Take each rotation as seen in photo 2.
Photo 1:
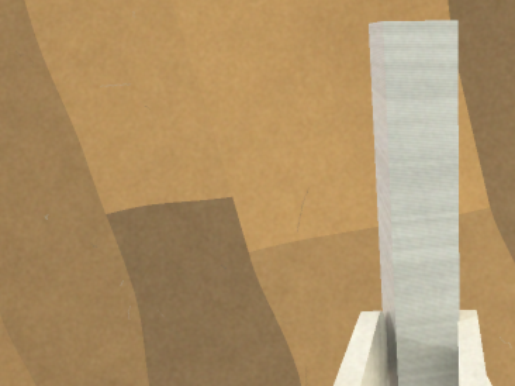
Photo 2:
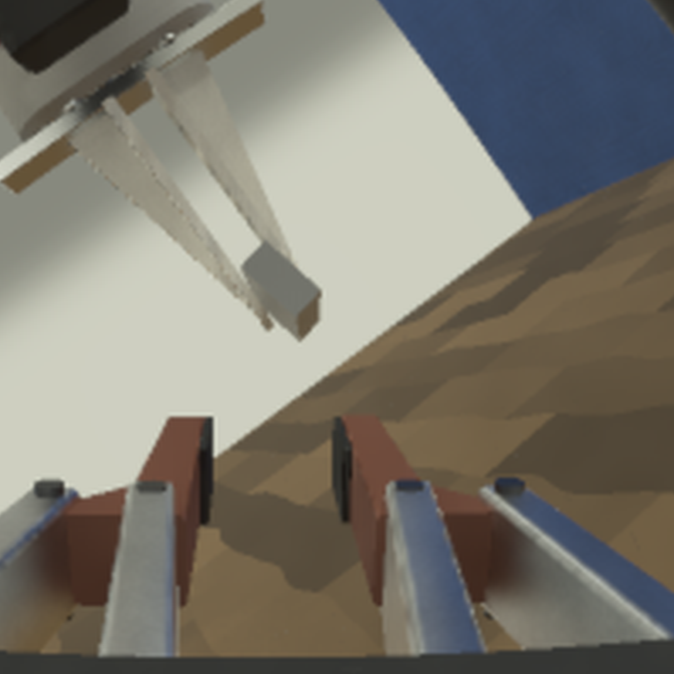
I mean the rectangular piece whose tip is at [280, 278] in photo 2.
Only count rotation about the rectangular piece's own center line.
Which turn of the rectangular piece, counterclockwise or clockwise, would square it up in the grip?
clockwise
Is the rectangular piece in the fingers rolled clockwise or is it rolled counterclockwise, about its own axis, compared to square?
counterclockwise
